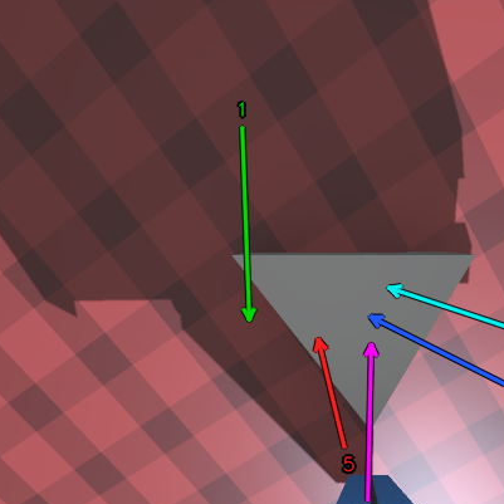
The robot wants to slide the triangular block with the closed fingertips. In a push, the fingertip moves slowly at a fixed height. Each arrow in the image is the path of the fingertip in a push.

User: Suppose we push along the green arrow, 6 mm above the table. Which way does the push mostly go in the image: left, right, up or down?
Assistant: down

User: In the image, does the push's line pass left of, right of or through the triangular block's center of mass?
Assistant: Left of it

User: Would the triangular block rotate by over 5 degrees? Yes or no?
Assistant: Yes
